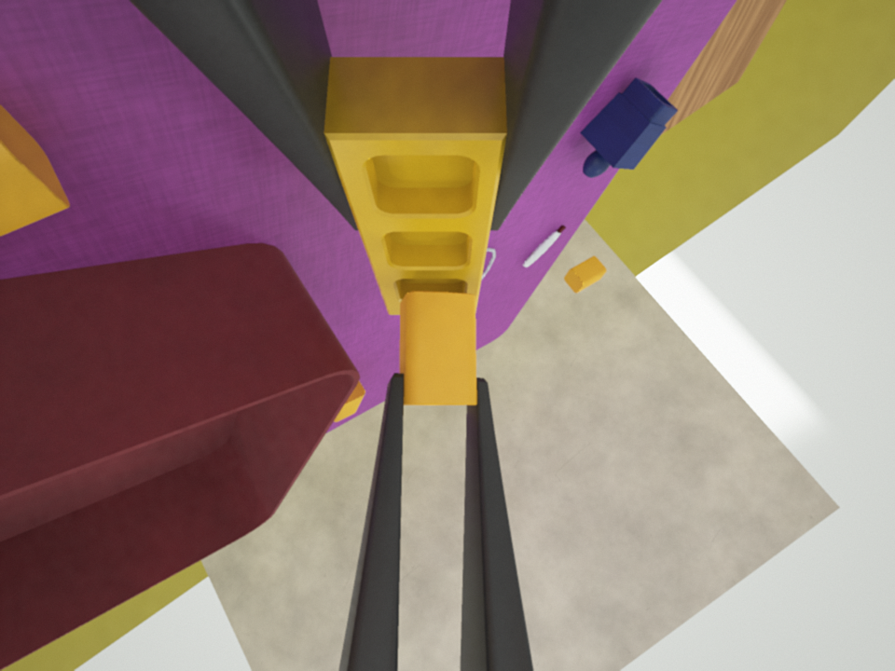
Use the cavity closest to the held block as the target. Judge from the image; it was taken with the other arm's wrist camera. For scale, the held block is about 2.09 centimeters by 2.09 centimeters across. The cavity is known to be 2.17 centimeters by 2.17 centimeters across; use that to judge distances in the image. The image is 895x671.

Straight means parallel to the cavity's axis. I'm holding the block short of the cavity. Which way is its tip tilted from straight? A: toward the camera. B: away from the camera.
A

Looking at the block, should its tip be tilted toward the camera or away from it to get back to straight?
away

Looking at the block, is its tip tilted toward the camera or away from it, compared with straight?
toward

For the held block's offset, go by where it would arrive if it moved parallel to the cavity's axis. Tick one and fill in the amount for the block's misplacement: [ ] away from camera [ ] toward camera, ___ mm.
Toward camera, 6 mm

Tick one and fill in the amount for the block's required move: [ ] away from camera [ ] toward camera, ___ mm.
Away from camera, 6 mm

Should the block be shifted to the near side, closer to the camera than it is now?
No

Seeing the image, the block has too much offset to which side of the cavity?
The right

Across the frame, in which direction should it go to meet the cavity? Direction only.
left

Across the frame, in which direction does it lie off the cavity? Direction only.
right
